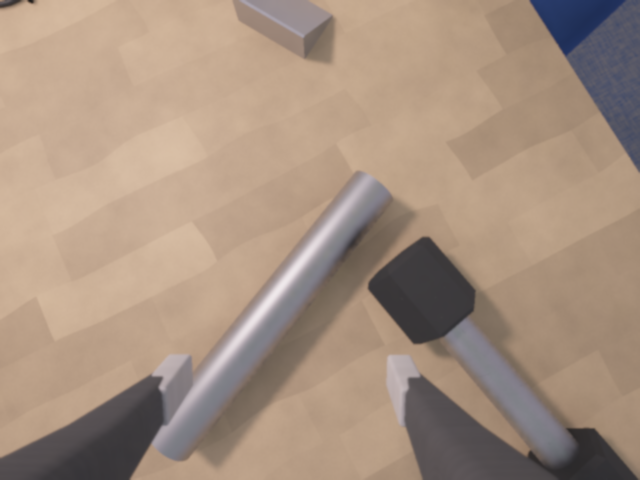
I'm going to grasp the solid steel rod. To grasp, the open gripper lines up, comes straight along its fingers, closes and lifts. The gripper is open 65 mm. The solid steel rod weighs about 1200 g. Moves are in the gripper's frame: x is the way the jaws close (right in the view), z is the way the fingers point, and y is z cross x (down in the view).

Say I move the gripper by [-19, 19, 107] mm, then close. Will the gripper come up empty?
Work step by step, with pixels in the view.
Open fingertips: [219, 315] and [325, 316]
Their height above the table: 25 mm
Way in: clear.
The fingers overlap it by 8 mm from their tips.
They meet a corner or a slope.
That's too steep for friction to hold.
Answer: Yes.
